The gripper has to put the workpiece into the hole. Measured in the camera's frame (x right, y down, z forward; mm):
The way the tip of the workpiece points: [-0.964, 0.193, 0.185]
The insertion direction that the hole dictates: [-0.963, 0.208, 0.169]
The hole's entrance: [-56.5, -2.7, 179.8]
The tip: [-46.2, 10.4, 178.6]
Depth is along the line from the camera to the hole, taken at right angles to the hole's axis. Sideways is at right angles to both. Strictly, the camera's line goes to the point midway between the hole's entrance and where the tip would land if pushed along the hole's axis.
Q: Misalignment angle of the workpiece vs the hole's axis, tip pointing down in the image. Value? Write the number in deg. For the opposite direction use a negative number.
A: -1

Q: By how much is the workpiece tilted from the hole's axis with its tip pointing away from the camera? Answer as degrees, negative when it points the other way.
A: 1

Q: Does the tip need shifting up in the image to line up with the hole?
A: Yes
